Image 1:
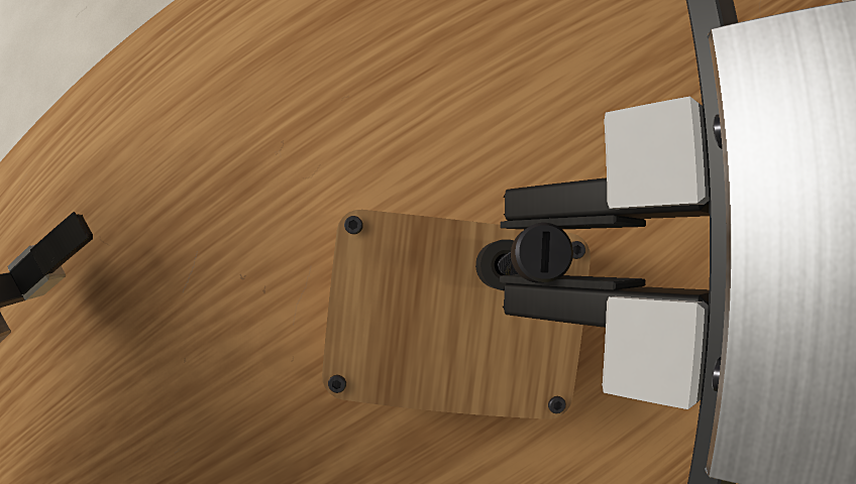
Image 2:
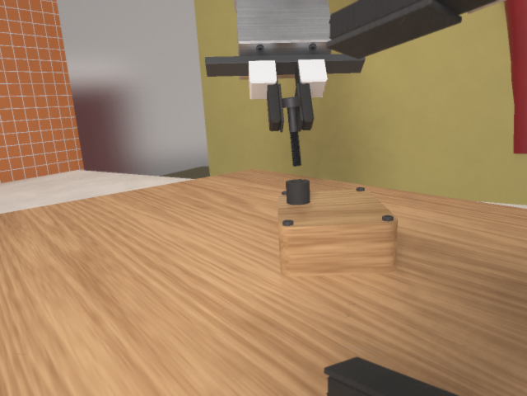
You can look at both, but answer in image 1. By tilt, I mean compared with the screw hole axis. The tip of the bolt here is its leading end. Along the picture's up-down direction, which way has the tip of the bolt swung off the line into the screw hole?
Downward
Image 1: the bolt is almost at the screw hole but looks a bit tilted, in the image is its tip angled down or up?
its tip is angled down.
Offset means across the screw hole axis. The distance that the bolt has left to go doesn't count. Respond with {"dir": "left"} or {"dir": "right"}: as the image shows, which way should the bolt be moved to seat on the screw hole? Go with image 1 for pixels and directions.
{"dir": "right"}
